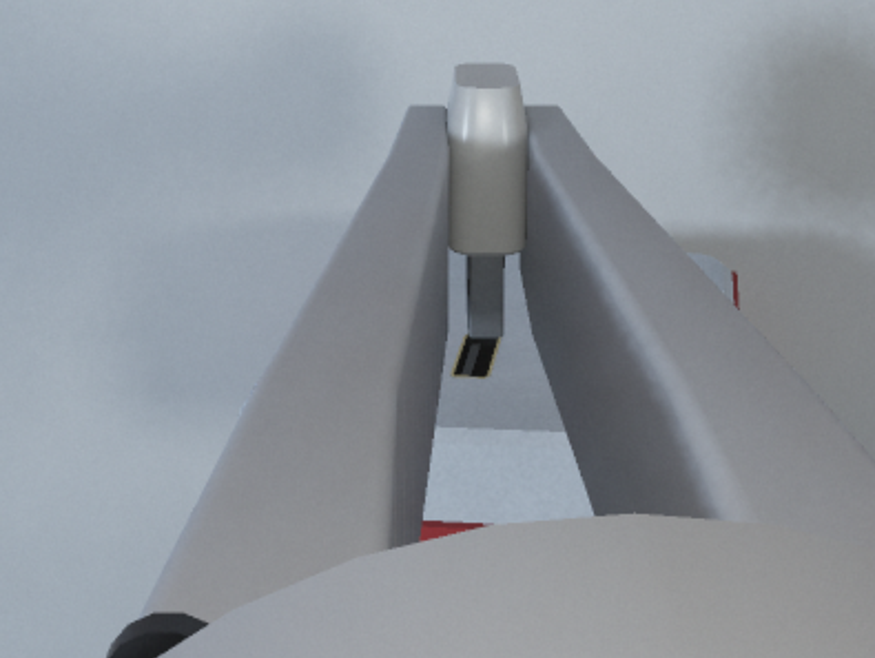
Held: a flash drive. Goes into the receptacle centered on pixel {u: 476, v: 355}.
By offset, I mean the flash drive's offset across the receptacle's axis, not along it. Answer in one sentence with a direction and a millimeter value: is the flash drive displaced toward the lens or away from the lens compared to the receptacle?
It is displaced 14.5 mm toward the lens.
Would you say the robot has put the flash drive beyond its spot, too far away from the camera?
No
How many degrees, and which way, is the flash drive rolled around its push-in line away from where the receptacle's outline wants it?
11.0° counterclockwise.
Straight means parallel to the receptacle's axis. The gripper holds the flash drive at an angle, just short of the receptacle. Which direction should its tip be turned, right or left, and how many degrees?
Right, 3.9 degrees
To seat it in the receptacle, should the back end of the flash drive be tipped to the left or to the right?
left
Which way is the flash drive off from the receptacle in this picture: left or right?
right
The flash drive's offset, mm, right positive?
1.3 mm
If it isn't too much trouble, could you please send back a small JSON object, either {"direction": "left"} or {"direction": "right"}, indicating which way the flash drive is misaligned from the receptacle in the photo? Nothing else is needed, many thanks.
{"direction": "right"}
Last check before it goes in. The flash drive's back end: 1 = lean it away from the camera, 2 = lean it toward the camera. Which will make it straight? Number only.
2
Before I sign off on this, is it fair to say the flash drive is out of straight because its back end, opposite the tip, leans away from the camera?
Yes
